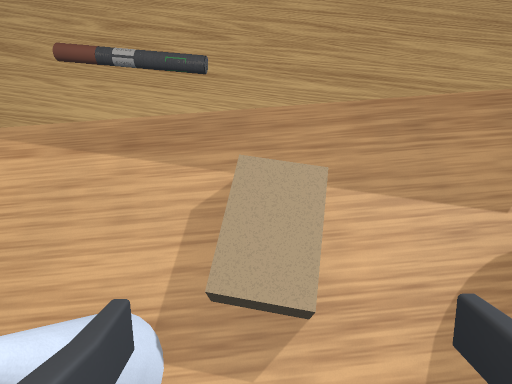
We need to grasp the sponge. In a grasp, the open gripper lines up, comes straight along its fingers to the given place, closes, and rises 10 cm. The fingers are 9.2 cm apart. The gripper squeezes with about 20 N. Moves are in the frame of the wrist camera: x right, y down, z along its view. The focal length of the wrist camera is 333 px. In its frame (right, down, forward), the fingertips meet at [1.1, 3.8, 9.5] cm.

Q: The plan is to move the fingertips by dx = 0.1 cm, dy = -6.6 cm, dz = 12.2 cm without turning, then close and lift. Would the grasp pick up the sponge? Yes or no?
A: No
